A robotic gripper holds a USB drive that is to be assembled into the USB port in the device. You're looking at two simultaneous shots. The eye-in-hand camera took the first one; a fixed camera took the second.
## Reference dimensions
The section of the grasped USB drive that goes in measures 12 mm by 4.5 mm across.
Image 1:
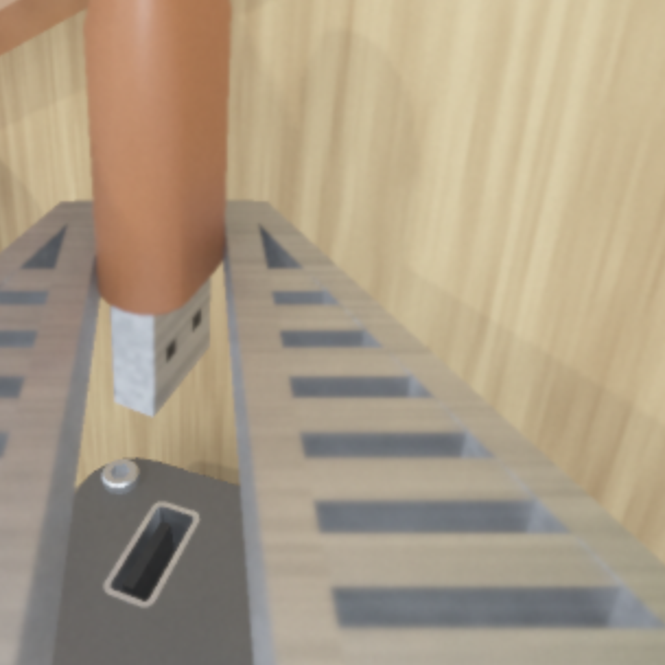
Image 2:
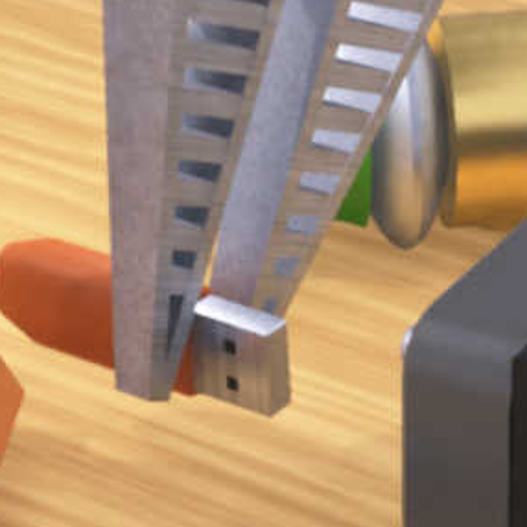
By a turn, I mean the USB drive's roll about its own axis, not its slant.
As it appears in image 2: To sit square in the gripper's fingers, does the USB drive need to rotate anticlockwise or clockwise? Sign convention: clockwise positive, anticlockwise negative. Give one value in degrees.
28
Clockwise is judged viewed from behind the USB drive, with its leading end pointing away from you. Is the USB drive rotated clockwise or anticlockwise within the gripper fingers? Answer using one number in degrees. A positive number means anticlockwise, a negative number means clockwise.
-28
